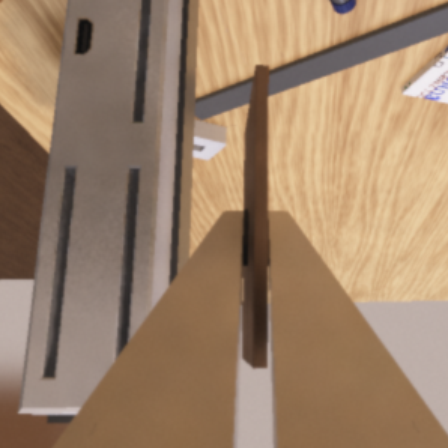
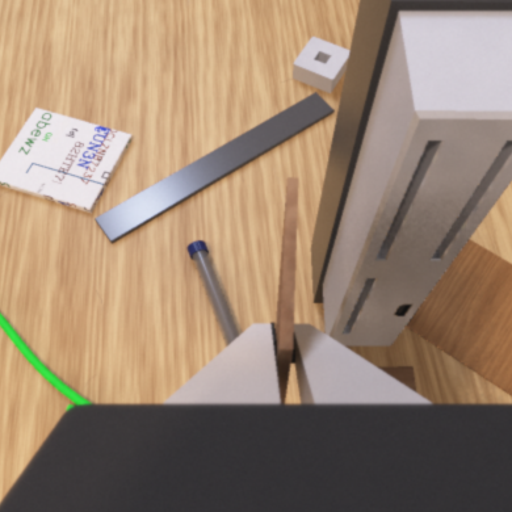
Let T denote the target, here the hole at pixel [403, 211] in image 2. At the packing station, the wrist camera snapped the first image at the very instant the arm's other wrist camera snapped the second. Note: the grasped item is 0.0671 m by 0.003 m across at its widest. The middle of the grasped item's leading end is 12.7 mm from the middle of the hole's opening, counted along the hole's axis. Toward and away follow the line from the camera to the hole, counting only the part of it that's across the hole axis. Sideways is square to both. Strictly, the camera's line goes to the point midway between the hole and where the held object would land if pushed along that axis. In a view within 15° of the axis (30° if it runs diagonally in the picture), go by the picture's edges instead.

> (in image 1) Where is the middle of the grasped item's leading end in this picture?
(248, 242)
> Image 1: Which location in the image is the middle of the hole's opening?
(127, 266)
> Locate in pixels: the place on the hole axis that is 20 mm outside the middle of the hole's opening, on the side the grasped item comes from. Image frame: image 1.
(113, 249)
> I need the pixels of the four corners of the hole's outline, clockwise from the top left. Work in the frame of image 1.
(128, 167), (139, 167), (125, 376), (113, 376)
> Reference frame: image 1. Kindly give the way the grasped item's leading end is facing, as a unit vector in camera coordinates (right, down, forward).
[-0.10, 0.18, 0.98]
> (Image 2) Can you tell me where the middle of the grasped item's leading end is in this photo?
(286, 251)
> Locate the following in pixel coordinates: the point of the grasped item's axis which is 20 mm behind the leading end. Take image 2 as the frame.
(283, 305)
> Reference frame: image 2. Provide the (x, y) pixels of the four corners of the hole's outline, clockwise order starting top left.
(429, 142), (442, 142), (385, 259), (376, 259)
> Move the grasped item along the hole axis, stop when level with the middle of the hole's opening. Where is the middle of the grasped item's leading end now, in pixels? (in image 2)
(285, 217)
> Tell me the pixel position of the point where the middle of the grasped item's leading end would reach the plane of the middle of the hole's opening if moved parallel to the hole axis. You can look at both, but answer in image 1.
(248, 253)
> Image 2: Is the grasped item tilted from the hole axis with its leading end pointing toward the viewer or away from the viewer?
Away
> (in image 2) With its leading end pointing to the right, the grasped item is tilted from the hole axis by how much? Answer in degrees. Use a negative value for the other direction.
2
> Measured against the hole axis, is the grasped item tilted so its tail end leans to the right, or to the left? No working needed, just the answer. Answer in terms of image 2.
Left
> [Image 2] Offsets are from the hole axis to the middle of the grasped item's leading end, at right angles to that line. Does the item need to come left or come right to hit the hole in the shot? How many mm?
Right, 38.2 mm
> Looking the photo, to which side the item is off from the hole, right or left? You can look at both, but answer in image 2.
Left
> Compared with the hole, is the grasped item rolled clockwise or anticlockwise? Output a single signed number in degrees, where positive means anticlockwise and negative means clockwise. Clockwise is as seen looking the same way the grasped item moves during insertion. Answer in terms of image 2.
0
